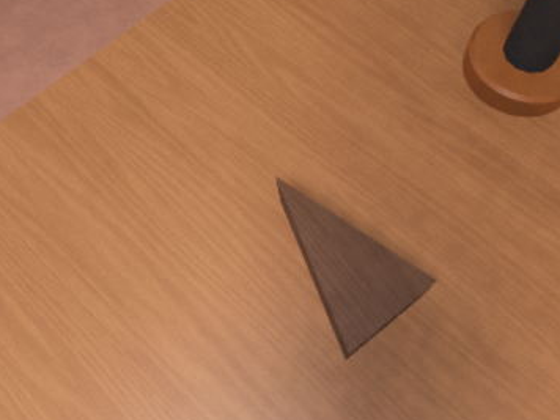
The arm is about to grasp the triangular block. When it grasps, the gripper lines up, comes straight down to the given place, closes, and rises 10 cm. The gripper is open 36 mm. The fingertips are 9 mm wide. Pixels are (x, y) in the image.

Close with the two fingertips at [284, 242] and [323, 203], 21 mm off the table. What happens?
It's held firmly, and lifts cleanly.
